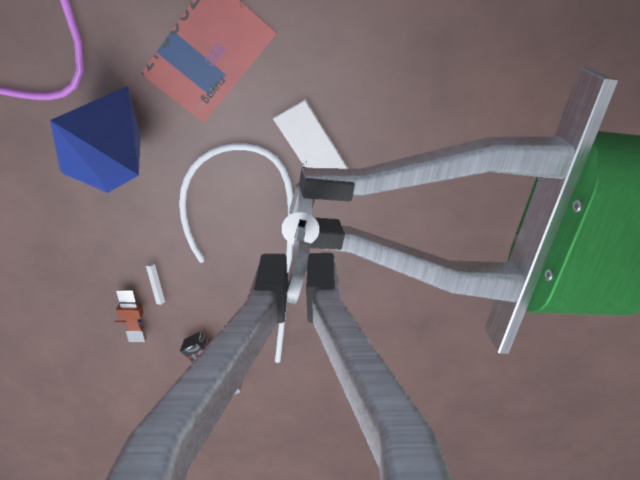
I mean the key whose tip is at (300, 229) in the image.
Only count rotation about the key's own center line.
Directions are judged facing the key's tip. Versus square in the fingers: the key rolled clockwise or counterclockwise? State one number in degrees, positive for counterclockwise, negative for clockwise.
17.3
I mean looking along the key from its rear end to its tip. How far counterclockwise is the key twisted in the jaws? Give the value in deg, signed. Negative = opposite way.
-17.3
